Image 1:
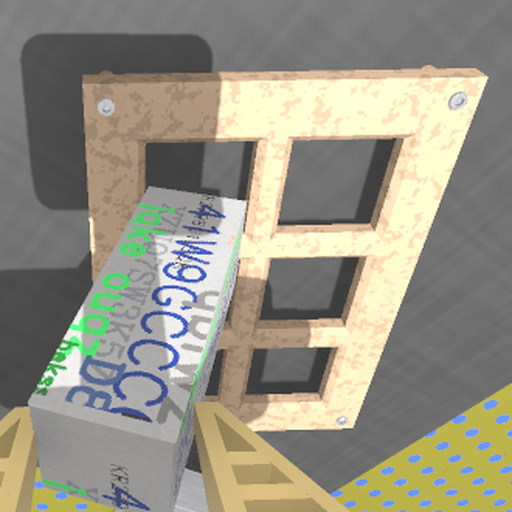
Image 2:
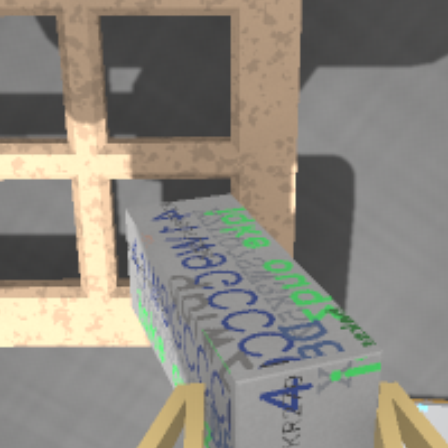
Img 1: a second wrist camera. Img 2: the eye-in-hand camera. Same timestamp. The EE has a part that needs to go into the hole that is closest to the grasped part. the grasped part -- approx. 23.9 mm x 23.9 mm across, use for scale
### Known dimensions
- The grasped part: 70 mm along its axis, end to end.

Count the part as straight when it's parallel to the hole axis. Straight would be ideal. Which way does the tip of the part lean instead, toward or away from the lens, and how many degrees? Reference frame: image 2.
Away from the lens, 3°

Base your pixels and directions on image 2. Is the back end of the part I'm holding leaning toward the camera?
Yes.

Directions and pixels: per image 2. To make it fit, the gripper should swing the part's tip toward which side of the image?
Right

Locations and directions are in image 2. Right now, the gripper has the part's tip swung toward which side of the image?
Left

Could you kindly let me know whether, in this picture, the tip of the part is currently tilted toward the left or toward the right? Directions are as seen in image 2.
The tip is tilted toward the left.

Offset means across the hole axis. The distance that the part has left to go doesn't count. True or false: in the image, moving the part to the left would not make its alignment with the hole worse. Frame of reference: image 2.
True

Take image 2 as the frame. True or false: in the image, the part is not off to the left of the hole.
True

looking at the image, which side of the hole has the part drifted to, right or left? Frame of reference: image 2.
right

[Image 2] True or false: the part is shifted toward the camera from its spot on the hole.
True
